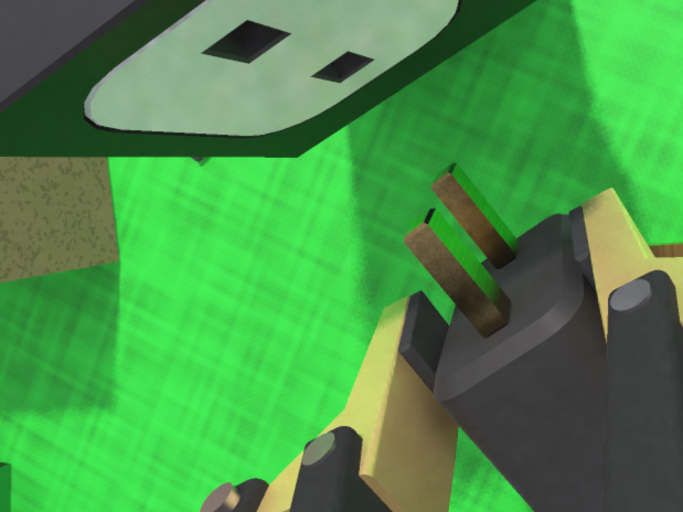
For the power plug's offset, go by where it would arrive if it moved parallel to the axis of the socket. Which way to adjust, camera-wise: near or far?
Near.
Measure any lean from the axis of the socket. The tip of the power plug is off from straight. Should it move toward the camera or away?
away
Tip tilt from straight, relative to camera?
16° toward the camera.
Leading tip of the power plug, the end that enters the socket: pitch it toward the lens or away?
Away
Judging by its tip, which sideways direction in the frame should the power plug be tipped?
Right
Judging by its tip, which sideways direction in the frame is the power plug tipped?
Left
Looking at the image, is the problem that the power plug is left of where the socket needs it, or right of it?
It's right of it.
